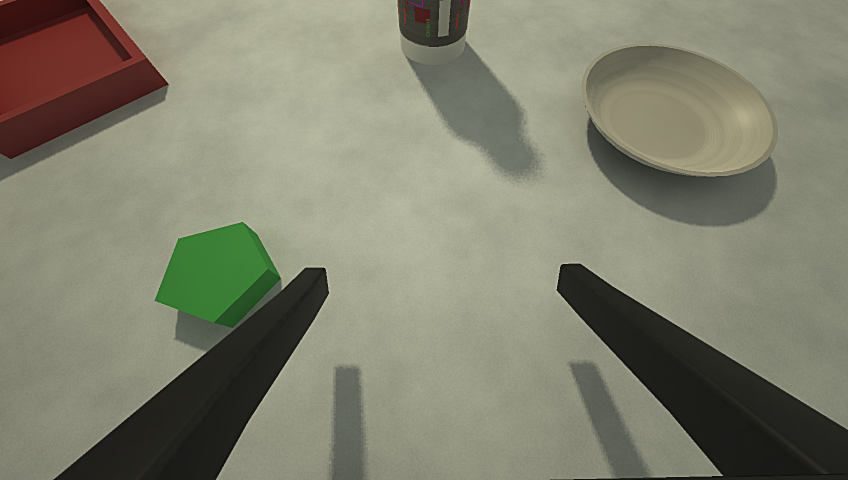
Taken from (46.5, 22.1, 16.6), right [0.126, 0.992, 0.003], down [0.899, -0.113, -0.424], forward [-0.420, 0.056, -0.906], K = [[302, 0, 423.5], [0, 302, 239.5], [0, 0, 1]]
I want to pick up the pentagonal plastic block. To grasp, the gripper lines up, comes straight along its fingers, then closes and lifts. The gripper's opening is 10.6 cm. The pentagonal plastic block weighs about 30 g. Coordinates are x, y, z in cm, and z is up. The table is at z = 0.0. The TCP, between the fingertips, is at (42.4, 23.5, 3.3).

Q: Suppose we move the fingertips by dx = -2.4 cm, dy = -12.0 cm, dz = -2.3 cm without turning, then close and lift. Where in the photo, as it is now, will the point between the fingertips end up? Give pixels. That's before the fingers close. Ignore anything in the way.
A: (212, 276)

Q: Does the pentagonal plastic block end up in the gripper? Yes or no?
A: Yes

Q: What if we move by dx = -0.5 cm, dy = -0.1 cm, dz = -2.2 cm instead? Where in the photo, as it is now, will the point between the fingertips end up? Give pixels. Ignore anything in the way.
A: (438, 282)

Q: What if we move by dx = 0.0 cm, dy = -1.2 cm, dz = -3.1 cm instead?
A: (418, 299)

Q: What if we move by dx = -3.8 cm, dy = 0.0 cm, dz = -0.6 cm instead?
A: (431, 214)

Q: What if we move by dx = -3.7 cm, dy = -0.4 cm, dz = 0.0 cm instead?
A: (425, 211)

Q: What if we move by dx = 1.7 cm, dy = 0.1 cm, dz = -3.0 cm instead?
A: (447, 327)

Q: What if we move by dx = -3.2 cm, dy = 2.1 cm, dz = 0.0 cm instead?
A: (474, 215)

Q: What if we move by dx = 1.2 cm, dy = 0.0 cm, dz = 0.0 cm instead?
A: (447, 305)
